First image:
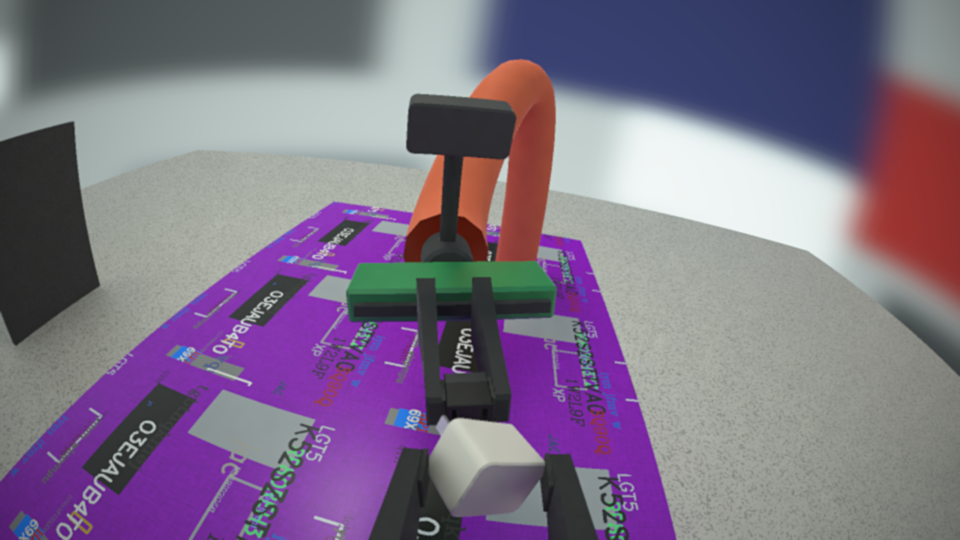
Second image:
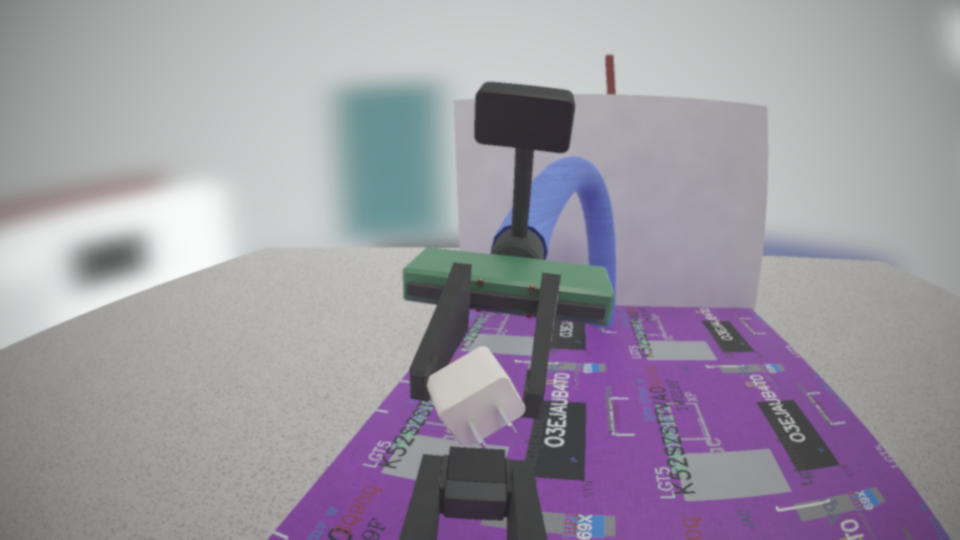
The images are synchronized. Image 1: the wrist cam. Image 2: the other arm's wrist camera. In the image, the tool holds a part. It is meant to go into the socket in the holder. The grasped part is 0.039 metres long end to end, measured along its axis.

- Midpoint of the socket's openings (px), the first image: x=469, y=415
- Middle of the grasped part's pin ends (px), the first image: x=453, y=422
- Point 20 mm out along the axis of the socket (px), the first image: x=475, y=448
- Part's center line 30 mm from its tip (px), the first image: x=488, y=473
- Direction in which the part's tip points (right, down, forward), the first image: [-0.46, -0.33, 0.82]
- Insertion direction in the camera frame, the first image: [-0.12, -0.35, 0.93]
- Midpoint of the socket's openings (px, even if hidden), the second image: x=476, y=458
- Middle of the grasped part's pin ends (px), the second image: x=498, y=438
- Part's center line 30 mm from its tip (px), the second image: x=473, y=392
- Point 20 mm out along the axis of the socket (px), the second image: x=478, y=423
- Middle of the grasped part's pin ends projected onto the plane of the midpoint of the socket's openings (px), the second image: x=498, y=452
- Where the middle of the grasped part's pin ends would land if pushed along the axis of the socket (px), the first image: x=451, y=410

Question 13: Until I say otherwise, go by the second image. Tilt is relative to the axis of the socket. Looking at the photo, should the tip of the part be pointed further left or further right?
It should be pointed further left.

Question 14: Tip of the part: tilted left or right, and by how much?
Right by 21°

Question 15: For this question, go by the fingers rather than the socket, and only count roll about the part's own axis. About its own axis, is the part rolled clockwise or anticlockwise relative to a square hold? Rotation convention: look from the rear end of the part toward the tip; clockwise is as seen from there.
Clockwise

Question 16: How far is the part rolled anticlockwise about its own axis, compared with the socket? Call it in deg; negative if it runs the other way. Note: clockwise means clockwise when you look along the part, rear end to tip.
-29

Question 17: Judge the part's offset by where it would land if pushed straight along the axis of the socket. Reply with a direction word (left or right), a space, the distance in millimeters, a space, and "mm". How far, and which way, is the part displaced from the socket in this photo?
right 8 mm

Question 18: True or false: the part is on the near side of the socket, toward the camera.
True

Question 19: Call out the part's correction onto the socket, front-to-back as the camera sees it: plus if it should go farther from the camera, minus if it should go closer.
+3 mm

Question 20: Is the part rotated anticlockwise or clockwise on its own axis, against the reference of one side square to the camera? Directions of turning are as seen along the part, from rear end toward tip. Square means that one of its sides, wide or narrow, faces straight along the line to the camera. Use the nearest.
Clockwise

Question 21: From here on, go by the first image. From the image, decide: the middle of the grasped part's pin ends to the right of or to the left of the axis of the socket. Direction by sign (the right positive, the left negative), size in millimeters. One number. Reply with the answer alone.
-7

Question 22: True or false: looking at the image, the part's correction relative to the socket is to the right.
True

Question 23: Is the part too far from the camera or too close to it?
Too close to the camera, by 4 mm.

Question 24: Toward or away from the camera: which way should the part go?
Away from the camera
